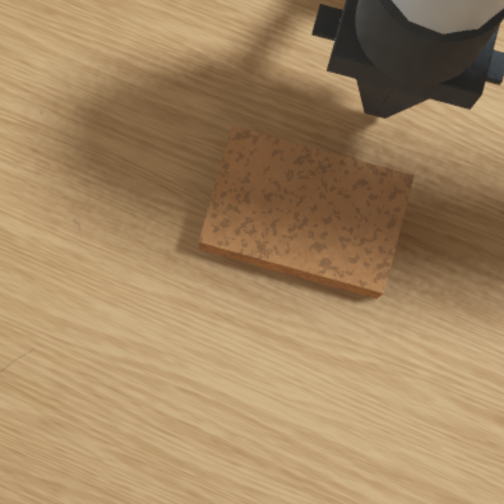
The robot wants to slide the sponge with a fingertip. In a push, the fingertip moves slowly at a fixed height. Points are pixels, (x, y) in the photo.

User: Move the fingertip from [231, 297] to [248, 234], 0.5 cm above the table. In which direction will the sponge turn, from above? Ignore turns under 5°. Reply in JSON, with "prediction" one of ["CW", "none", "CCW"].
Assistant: {"prediction": "CW"}
